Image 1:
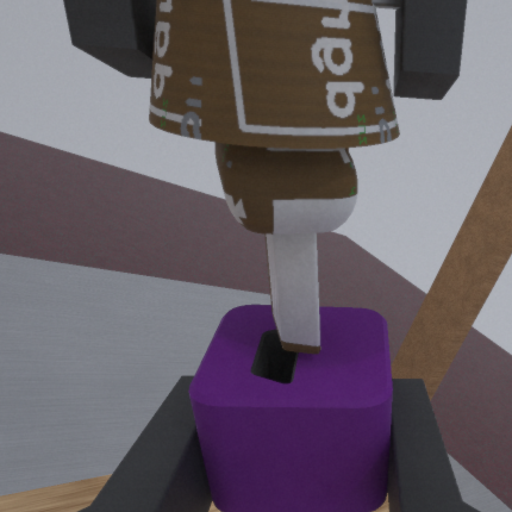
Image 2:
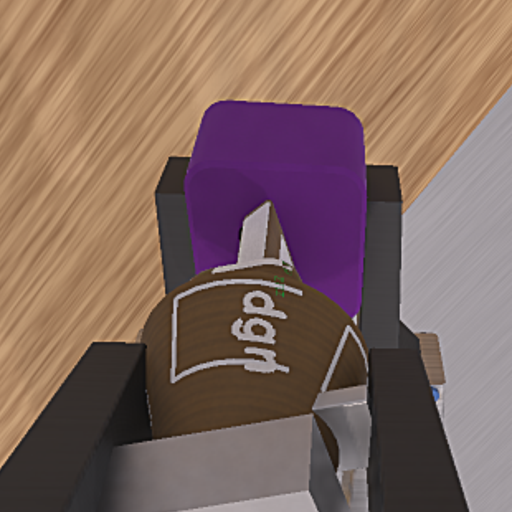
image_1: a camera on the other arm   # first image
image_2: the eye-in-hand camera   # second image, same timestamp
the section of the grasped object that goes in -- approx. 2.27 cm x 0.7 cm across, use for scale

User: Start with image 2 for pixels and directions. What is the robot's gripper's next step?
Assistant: Twist the grasped object 15 degrees clockwise, as seen from its rear end. Shift the grasped object 1.9 mm left and 6.0 mm to the far side. Then slide it straight in.
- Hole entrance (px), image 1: (277, 351)
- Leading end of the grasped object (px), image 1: (294, 330)
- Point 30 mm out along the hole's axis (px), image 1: (262, 193)
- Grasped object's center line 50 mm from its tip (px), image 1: (273, 32)
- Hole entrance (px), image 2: (260, 262)
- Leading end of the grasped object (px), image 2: (271, 245)
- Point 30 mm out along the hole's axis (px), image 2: (248, 354)
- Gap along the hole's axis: 1.9 mm
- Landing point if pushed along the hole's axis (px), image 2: (272, 240)
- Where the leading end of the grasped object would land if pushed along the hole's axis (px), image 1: (294, 338)
